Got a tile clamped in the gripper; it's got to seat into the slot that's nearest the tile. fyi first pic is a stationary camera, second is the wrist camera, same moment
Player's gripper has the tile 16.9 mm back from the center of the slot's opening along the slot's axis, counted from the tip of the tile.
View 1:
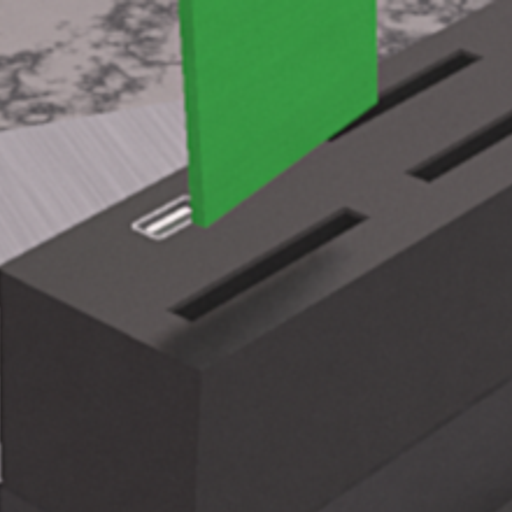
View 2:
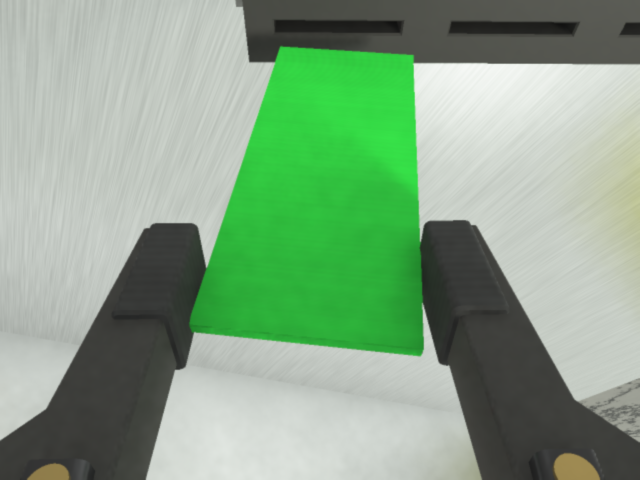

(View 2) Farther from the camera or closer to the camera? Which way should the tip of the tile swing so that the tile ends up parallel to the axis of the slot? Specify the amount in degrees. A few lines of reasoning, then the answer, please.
Tip at [346, 54]
50 mm back along its center line: [330, 161]
If it were straight, that would be at [357, 163]
The difference has a component of 3.7 px closer to the camera
At about 3.17 px/mm, that's 3.7 / 3.17 = 1.2 mm
Its tail end leans asin(1.2 / 50) = 1° that way, so its tip points farther from the camera
So: 1 deg closer
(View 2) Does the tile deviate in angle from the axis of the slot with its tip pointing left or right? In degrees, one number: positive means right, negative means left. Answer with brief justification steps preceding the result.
Tip at [346, 54]
50 mm back along its center line: [330, 161]
If it were straight, that would be at [357, 163]
The difference has a component of 26.3 px left
At about 4.19 px/mm, that's 26.3 / 4.19 = 6.3 mm
Its tail end leans asin(6.3 / 50) = 7° that way, so its tip points right
So: 7
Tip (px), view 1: [286, 161]
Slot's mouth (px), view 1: [270, 262]
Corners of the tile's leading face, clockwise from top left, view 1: [191, 223], [362, 98], [376, 103], [205, 229]
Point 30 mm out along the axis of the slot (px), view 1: [282, 87]
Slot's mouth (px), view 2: [337, 27]
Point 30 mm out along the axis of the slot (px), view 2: [342, 77]
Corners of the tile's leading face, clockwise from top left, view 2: [280, 46], [413, 54], [411, 63], [280, 54]
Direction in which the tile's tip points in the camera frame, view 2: [0.11, -0.76, 0.64]
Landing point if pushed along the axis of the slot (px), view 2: [343, 28]
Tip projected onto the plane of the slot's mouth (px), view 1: [279, 258]
